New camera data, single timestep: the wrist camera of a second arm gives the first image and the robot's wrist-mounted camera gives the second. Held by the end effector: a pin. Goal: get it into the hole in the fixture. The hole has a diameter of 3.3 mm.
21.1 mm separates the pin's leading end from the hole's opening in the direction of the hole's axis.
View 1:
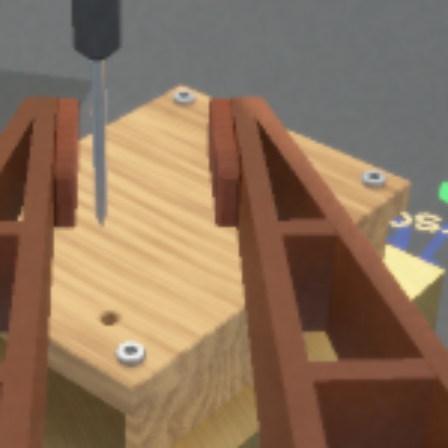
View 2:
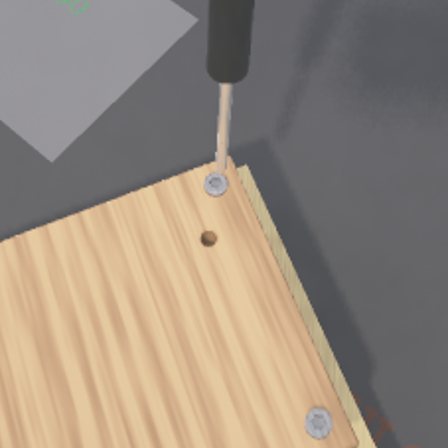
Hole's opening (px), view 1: [109, 317]
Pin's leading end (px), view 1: [101, 228]
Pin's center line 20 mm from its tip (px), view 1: [99, 123]
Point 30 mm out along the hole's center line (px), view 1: [108, 168]
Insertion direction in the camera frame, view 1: [0.01, 0.87, 0.50]
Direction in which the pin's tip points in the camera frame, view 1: [0.02, 0.83, 0.56]
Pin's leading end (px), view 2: [220, 174]
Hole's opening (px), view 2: [208, 237]
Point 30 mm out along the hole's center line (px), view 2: [206, 167]
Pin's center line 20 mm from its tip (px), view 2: [224, 114]
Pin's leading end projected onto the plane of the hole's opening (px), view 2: [221, 223]
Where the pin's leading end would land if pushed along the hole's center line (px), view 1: [103, 331]

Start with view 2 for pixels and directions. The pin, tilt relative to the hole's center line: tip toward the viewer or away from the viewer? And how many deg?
Toward, 4°

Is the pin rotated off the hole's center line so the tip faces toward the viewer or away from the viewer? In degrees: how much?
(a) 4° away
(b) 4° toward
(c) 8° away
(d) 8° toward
b

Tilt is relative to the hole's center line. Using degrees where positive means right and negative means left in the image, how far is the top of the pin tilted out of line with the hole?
2°

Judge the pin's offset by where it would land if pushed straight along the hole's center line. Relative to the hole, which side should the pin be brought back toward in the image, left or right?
Left

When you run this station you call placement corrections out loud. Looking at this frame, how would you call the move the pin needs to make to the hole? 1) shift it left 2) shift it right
1

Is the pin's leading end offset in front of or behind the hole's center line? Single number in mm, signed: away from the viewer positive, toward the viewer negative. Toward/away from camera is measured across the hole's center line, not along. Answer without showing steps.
+3

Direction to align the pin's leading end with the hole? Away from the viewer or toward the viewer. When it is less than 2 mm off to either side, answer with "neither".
Toward
